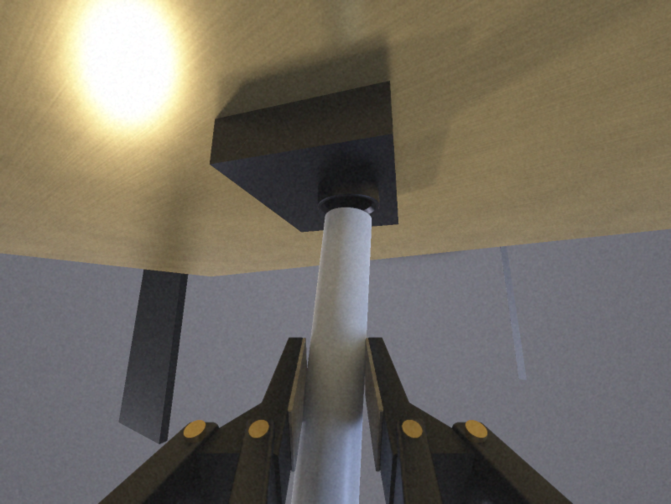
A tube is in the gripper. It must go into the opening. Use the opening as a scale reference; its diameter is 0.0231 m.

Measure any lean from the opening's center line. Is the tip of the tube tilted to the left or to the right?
The tip is tilted to the right.
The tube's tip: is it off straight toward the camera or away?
Away, by 8°.
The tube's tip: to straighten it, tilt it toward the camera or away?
Toward, by 8°.
